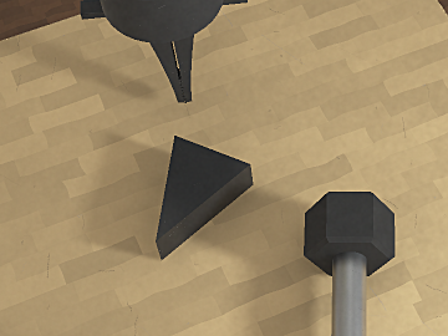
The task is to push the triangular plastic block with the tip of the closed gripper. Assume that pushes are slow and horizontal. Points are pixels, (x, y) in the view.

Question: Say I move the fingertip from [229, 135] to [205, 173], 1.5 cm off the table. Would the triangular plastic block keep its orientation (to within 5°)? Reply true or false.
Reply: true
